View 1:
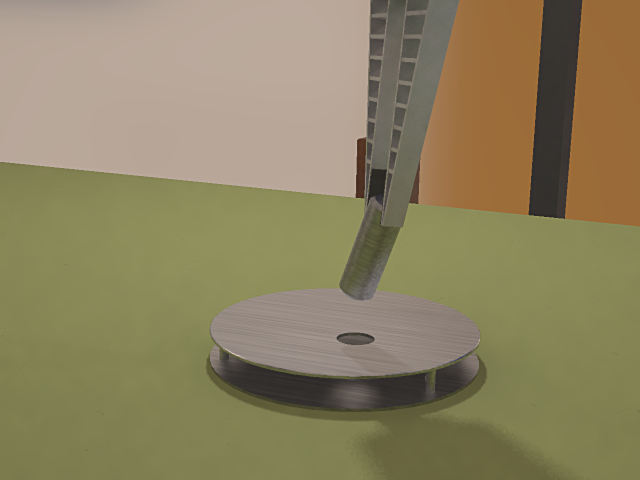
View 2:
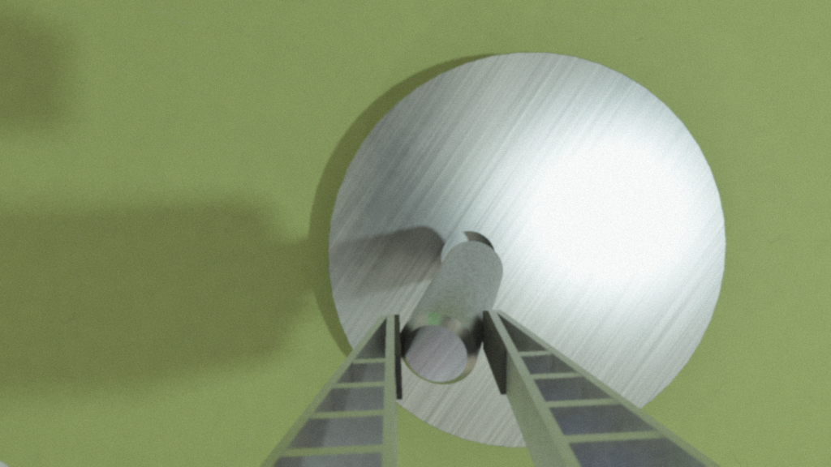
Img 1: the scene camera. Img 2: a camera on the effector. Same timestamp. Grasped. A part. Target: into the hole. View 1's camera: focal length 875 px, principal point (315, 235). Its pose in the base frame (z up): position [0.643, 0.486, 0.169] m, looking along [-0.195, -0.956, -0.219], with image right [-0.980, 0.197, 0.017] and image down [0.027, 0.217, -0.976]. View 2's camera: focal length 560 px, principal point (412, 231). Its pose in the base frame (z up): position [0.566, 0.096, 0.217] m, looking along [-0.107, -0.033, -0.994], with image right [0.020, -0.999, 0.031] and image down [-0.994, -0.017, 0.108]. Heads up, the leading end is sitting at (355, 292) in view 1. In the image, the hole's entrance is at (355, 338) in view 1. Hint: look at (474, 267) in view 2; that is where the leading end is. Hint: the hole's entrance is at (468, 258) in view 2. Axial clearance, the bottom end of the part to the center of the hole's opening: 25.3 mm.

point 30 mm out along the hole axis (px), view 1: (357, 282)
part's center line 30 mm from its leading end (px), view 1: (374, 242)
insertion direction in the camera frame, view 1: [-0.02, 0.98, 0.22]
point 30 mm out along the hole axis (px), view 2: (481, 273)
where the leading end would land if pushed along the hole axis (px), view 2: (464, 255)
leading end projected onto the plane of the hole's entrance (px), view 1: (354, 339)
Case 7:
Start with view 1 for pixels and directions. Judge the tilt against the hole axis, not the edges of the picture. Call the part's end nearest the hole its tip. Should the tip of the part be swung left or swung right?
It should be swung right.
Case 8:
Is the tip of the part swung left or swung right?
It's swung left.
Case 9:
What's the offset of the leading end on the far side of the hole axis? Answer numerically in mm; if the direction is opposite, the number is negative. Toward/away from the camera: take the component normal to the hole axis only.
-1.8
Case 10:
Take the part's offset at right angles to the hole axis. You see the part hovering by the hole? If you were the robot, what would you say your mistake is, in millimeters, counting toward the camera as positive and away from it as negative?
+1.8 mm
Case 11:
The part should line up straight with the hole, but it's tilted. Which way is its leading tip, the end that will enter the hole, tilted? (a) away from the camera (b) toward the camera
a
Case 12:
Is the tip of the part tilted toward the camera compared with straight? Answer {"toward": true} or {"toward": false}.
{"toward": false}
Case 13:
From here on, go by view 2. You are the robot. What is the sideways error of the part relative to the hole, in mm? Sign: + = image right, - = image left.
-1.5 mm
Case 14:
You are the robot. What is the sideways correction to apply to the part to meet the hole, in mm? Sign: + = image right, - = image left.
+1.5 mm
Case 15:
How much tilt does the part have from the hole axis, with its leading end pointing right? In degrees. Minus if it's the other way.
17
